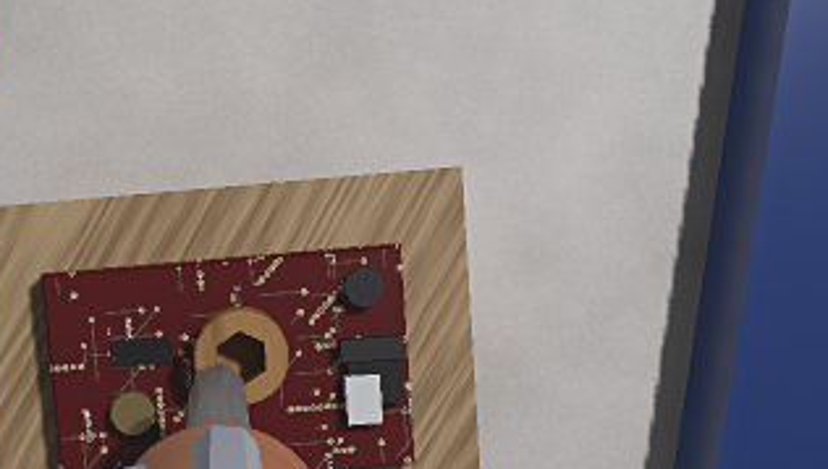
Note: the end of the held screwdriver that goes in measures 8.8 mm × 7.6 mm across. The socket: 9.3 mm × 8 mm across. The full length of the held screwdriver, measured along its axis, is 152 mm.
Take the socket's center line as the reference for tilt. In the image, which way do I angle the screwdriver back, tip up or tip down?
Tip down
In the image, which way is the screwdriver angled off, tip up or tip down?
Tip up
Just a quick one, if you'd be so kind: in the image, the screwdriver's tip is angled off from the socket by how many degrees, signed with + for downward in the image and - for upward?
-3°
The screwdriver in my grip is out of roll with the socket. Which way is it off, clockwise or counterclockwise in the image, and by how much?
Clockwise, by 16°.
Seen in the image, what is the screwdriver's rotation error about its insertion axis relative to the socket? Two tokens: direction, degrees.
clockwise 16
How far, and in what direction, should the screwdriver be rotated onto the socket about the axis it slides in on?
16 degrees counterclockwise
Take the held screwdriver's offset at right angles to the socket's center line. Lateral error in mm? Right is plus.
-3.9 mm
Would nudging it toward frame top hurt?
No
